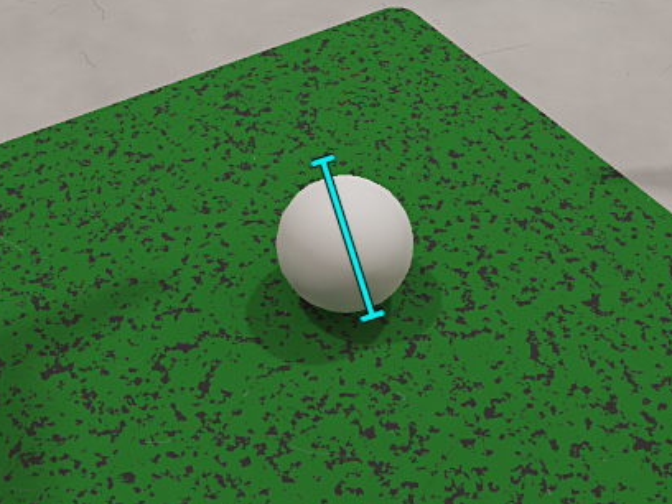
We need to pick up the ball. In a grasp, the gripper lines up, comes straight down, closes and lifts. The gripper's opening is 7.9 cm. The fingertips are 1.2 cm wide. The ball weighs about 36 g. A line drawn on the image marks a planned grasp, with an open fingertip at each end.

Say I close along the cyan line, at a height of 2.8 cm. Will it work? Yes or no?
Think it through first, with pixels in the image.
Open fingertips: [322, 160] and [372, 316]
Way in: clear.
The fingers overlap it by 2.0 cm from their tips.
Width at the pads: 4.7 cm
Once gripped, the pads press on it about 10° from head-on.
Weight: about 36 g
Center of mass: [344, 243], 0.1 cm horizontally from the middle of where it's gripped
The pads can hold that.
Answer: Yes
